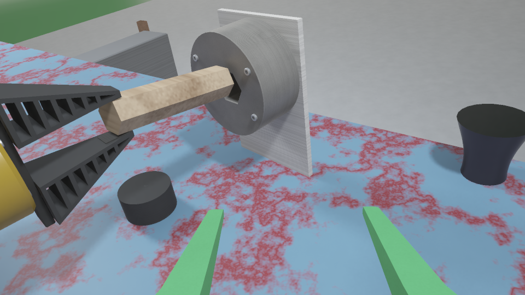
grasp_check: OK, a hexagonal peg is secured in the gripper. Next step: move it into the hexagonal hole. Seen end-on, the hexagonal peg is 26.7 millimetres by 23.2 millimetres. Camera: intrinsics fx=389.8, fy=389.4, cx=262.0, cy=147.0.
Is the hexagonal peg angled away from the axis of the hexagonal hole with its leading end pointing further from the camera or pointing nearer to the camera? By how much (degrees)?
Further, 10°

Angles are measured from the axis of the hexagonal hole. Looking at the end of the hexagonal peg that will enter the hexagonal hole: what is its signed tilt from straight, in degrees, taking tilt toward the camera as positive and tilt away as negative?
-10°

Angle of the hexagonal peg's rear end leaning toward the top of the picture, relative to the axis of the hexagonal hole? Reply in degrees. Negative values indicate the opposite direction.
6

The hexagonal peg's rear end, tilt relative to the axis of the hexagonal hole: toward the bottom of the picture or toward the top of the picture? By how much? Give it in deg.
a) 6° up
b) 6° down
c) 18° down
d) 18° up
a

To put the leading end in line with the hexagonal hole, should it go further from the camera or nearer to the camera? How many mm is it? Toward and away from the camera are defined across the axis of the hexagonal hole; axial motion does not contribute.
Further, 5.3 mm

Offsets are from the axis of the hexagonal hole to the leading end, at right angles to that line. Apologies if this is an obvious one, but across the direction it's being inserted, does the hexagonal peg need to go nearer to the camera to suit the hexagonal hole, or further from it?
further

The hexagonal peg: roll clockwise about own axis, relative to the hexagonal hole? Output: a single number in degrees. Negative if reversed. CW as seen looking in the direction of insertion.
2
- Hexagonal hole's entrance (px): [228, 87]
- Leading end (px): [222, 80]
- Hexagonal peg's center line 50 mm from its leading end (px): [175, 95]
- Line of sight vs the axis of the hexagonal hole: 56°
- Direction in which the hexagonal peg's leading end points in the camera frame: [0.63, -0.34, 0.70]
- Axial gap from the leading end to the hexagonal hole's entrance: 6.4 mm
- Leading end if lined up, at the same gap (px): [223, 89]
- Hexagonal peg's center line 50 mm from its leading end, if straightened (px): [172, 104]
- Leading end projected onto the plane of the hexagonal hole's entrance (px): [228, 77]
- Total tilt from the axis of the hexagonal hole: 11°
